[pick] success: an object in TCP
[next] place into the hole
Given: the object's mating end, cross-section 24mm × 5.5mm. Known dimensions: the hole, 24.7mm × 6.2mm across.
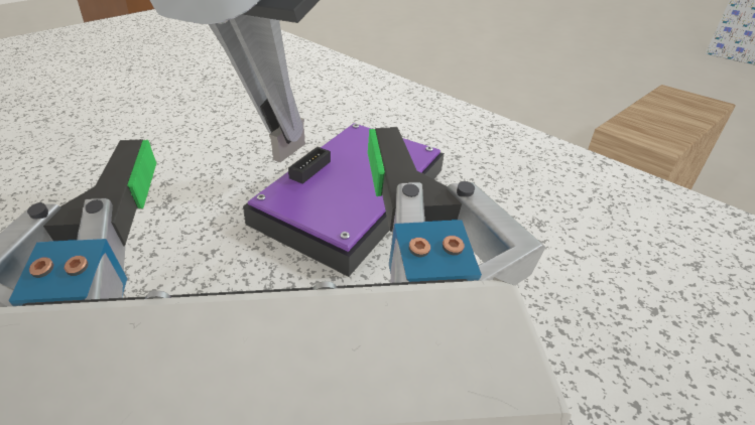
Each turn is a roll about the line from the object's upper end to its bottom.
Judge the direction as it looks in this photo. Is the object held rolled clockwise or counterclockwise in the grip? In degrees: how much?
0°
